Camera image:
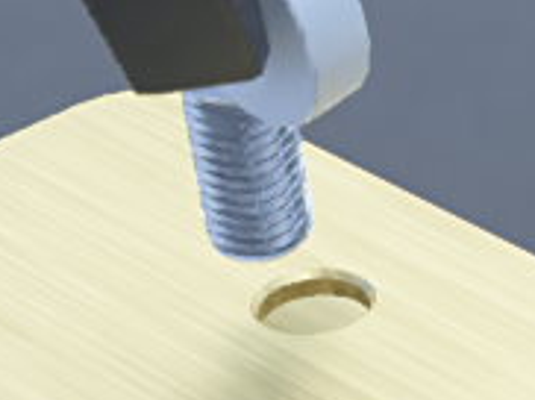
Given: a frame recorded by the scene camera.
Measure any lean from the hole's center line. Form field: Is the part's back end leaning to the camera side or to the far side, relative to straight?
The back end leans 15° to the camera side.
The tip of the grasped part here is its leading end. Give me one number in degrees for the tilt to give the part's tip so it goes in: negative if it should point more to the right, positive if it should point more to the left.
+2°
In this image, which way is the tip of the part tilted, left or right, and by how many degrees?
Right, 2 degrees
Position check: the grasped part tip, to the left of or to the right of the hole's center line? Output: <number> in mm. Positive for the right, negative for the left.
-4.1
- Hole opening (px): (313, 301)
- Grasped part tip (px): (260, 227)
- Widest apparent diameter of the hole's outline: 113 px
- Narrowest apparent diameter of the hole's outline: 58 px
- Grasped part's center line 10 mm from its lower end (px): (246, 149)
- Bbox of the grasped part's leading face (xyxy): [207, 190, 312, 265]
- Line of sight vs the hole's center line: 59 deg
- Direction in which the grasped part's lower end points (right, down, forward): [0.03, 0.68, 0.73]
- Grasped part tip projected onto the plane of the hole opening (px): (270, 314)
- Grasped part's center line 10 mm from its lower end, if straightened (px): (248, 131)
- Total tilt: 15 deg
